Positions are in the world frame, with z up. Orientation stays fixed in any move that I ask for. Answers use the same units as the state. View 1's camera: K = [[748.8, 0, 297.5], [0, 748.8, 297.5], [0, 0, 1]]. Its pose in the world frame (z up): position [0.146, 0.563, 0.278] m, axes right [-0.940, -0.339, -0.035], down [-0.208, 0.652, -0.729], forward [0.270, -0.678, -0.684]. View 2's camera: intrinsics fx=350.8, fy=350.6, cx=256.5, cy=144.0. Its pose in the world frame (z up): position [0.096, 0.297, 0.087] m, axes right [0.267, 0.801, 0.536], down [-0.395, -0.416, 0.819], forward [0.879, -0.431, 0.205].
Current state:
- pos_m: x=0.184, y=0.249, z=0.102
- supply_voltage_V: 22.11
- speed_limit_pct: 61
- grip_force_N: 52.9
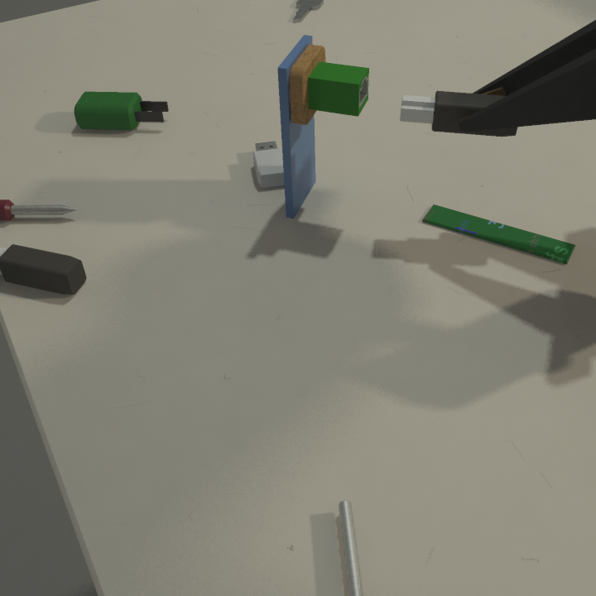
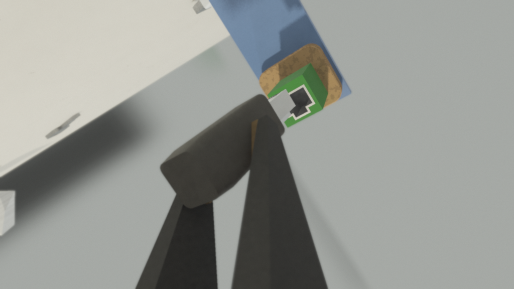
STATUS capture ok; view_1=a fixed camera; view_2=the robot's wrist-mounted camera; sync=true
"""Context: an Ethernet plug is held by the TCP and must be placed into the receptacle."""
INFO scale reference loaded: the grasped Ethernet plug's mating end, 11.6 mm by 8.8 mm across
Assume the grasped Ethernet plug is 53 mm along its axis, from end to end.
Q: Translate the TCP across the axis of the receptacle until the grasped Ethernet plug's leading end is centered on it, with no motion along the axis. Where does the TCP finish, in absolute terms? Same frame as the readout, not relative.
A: x=0.184, y=0.249, z=0.107

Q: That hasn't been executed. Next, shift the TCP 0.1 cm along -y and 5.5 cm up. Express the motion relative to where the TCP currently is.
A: x=0.000, y=-0.001, z=0.055
